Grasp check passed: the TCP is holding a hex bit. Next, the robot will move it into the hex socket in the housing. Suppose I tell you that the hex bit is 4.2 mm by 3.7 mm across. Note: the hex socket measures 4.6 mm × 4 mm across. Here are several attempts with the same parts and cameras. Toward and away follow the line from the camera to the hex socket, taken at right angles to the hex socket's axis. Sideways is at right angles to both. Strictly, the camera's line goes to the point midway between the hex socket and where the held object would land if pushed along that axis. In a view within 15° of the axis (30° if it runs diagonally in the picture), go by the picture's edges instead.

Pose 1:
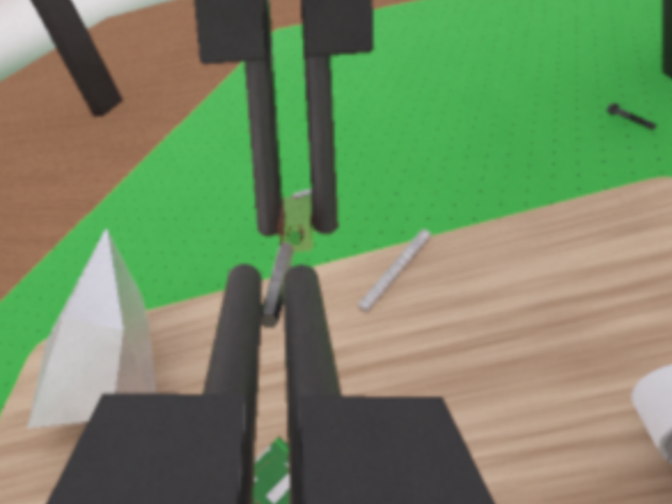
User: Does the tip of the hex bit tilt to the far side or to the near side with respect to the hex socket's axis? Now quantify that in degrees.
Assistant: 1 degree to the near side

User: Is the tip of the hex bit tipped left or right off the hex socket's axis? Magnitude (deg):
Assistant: 2 degrees right

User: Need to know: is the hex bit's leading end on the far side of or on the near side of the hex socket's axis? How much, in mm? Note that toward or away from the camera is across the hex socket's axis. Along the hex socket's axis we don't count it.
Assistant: 0 mm

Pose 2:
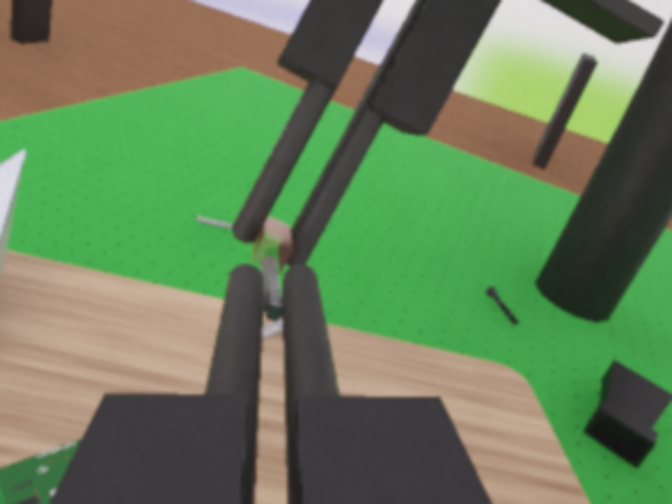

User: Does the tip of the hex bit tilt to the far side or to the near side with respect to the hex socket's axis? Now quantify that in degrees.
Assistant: 3 degrees to the far side

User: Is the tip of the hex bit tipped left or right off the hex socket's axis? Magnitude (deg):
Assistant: 2 degrees left

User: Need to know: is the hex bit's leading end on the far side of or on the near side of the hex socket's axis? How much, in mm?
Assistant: 0 mm

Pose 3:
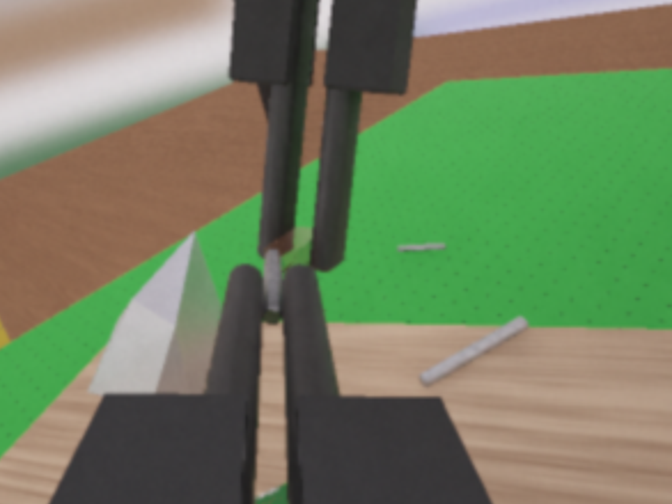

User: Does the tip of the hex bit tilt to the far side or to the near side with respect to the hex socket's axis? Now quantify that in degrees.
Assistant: 18 degrees to the far side

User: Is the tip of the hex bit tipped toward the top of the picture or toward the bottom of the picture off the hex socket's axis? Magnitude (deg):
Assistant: 17 degrees up

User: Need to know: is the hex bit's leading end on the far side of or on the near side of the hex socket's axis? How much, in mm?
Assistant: 2 mm to the near side

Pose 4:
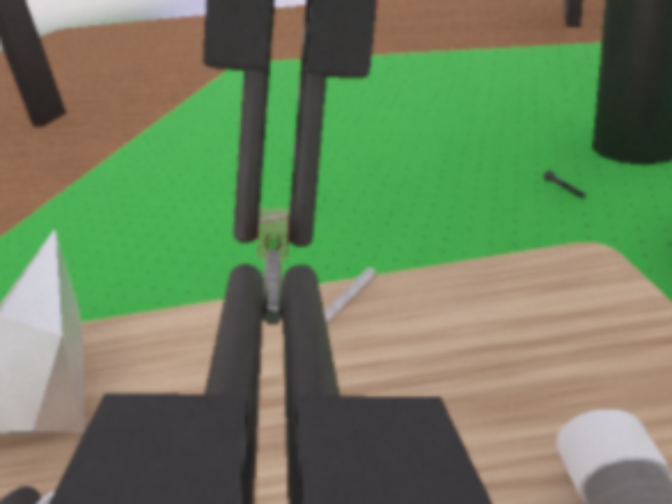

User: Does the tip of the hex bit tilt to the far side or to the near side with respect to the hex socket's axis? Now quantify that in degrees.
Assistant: 0 degrees

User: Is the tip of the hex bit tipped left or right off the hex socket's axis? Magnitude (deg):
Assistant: 0 degrees

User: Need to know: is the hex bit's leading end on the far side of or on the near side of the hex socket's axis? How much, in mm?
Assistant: 0 mm

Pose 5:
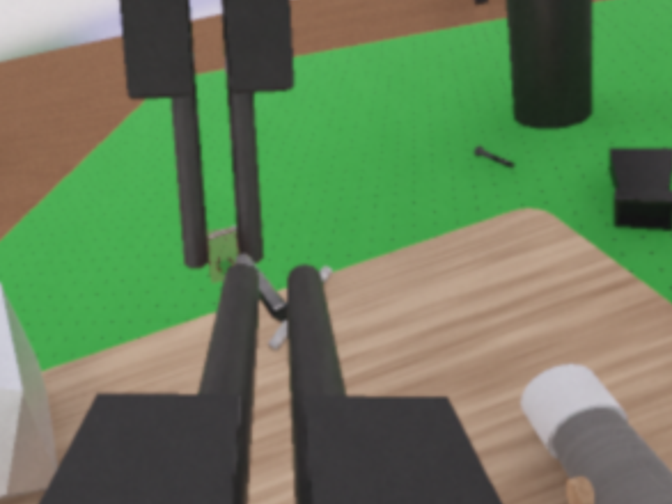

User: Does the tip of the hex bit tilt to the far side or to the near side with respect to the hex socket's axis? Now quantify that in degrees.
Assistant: 0 degrees

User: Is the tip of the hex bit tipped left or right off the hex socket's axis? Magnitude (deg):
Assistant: 10 degrees left

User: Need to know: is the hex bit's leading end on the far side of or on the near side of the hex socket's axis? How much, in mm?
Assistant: 5 mm to the near side

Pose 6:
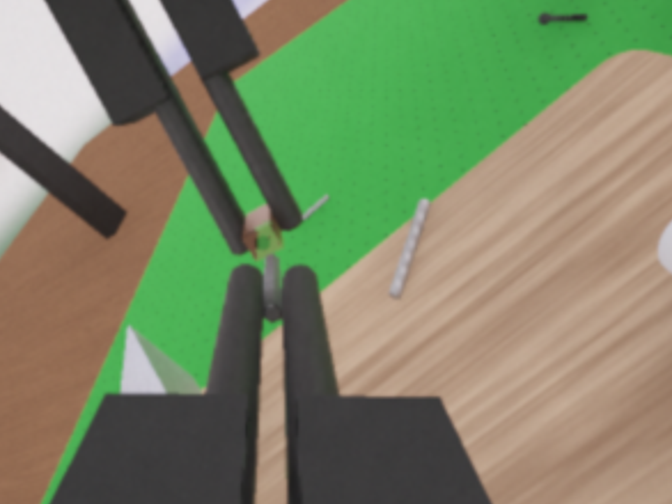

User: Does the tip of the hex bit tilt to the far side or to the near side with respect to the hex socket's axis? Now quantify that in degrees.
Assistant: 3 degrees to the far side

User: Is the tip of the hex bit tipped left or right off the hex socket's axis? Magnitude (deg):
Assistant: 1 degree left

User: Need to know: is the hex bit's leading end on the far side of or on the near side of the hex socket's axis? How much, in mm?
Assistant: 1 mm to the far side

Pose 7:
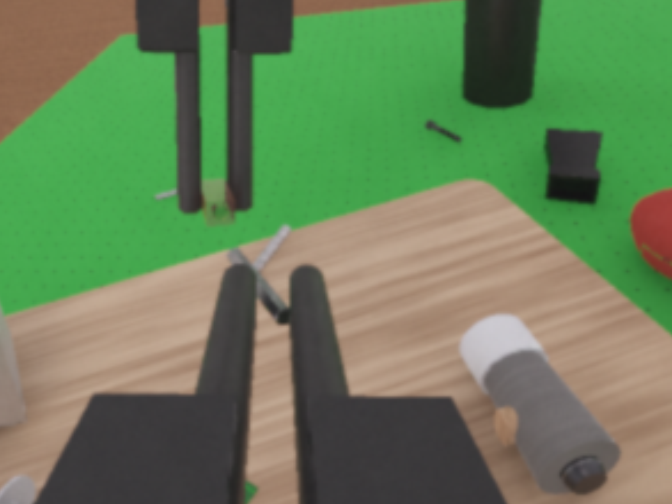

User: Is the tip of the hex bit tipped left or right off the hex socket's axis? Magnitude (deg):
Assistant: 9 degrees left

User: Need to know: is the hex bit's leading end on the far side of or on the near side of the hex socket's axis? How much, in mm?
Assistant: 2 mm to the far side
